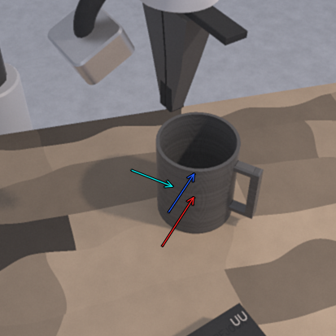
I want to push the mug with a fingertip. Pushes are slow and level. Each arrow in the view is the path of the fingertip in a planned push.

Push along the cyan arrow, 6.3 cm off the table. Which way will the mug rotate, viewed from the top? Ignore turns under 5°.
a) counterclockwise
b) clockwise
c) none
a
